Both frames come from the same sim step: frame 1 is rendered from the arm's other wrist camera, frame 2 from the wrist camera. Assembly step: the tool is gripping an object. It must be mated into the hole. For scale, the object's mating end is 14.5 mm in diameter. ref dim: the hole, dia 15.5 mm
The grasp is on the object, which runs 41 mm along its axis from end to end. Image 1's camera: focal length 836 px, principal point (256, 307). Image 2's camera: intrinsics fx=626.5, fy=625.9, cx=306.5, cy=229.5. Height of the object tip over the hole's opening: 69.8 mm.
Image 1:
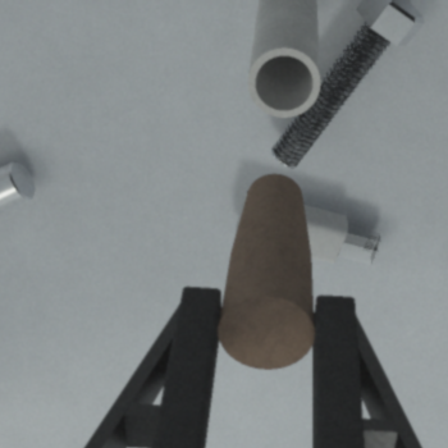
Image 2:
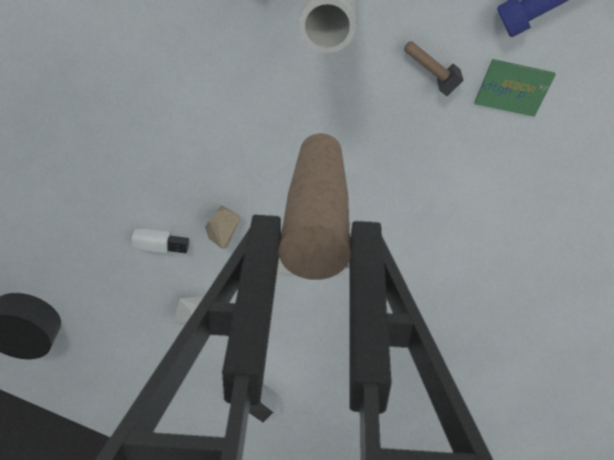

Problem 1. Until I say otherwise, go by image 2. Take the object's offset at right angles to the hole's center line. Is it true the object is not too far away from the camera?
No

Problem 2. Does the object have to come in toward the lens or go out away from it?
in

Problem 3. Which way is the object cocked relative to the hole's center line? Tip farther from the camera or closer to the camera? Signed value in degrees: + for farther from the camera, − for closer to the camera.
+2

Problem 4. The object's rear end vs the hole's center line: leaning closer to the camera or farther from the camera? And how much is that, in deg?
Closer, 2°

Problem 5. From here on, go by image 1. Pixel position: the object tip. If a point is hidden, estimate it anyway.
(274, 198)

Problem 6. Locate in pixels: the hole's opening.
(284, 83)

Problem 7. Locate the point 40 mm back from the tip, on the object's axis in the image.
(266, 329)

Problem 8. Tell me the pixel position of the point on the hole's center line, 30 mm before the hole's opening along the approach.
(281, 133)

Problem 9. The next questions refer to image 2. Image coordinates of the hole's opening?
(327, 26)

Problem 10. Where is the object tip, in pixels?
(320, 151)

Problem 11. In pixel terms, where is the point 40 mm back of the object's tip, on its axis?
(314, 250)

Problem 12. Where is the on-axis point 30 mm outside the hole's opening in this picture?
(324, 65)

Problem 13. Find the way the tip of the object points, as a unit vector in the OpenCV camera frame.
[0.05, -0.63, 0.78]

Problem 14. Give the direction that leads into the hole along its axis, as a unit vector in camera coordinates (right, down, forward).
[0.06, -0.65, 0.76]

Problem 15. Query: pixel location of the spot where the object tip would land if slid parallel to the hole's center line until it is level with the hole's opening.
(329, 40)

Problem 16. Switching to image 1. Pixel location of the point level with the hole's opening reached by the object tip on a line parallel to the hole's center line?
(281, 65)
